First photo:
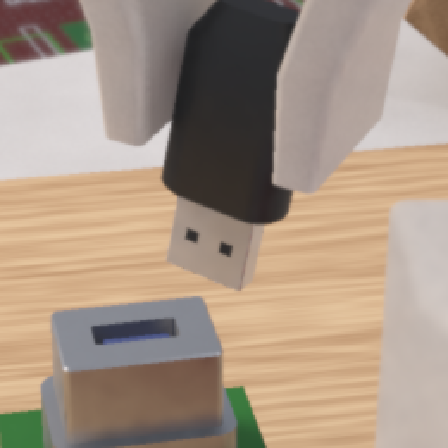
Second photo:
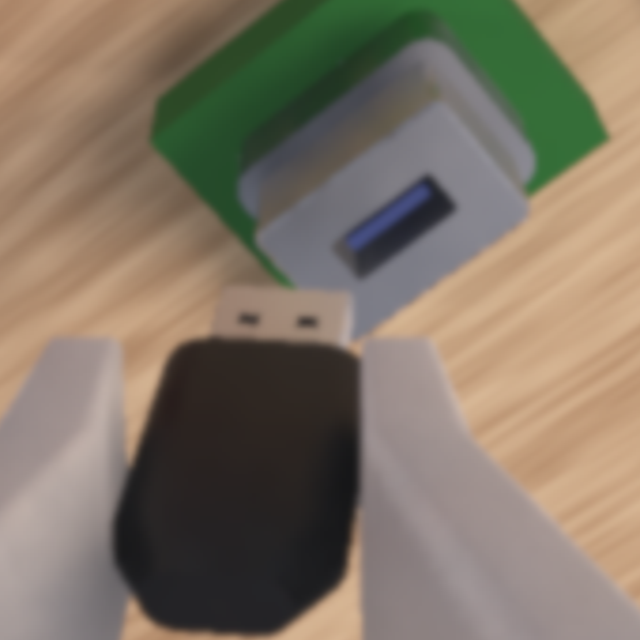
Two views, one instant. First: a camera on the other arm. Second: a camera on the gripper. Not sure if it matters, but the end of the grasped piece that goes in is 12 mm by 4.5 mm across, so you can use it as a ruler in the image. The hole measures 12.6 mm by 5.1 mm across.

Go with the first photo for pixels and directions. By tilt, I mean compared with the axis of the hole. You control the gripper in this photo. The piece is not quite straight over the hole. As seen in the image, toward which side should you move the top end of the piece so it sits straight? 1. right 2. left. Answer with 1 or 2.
2
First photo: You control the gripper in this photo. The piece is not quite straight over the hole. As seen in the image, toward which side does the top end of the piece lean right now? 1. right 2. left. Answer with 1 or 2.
1
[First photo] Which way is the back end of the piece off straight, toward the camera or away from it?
Away from the camera, by 2°.
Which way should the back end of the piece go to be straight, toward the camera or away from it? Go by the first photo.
Toward the camera, by 2°.
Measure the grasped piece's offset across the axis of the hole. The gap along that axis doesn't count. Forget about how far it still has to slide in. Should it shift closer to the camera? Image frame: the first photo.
No
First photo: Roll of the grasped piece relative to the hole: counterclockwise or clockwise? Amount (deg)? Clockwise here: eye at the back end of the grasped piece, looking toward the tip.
Clockwise, 39°
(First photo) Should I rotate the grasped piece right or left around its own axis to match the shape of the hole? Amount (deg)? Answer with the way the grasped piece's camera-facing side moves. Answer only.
Right, 39°
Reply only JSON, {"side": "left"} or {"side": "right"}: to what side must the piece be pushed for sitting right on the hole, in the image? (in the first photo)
{"side": "left"}
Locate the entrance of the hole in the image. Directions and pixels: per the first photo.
(135, 331)
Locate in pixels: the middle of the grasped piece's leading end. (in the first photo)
(209, 271)
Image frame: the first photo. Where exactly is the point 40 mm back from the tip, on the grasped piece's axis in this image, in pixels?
(260, 12)
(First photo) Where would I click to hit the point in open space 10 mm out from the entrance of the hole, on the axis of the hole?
(134, 272)
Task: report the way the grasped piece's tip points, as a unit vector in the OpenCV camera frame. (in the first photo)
[-0.15, 0.89, 0.44]
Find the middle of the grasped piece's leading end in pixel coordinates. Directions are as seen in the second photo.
(287, 307)
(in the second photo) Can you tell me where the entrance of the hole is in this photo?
(394, 227)
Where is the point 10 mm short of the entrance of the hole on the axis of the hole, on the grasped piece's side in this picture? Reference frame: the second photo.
(400, 271)
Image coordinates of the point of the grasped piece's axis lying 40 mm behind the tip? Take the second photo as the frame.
(216, 598)
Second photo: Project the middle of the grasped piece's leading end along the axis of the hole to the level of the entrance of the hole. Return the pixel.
(286, 254)
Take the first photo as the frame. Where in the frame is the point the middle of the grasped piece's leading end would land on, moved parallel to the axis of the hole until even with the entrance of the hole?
(209, 340)
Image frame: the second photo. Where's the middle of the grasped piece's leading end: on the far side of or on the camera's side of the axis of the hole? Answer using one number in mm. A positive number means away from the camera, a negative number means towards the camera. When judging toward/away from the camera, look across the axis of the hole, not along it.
2
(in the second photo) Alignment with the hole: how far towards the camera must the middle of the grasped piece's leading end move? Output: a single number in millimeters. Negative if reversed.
2
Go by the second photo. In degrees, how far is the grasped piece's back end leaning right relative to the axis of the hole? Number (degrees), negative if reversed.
-8
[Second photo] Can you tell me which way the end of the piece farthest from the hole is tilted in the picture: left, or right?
Left
